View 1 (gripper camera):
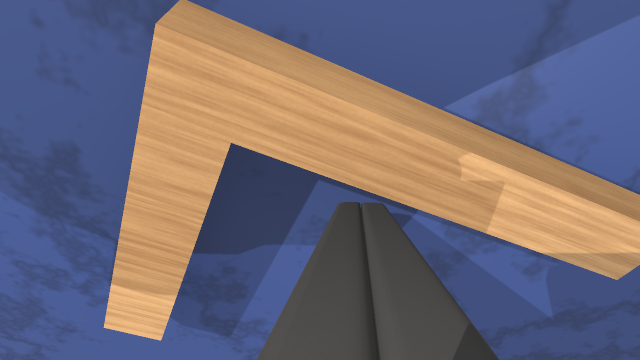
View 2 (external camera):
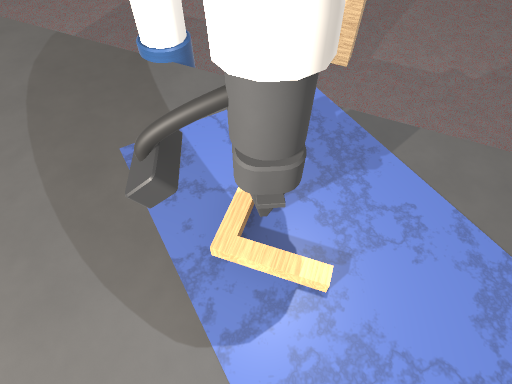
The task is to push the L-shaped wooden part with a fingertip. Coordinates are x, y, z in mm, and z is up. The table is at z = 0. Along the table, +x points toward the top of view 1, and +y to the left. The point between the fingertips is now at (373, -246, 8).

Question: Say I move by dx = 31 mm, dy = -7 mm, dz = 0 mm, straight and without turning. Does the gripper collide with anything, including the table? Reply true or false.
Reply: true

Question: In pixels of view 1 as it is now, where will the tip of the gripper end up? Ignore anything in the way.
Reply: (397, 116)

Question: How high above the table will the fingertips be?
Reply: 8 mm

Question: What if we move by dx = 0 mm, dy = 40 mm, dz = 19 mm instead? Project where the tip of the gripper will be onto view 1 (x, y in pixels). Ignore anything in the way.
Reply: (207, 260)

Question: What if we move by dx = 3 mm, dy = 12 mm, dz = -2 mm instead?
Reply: (320, 197)
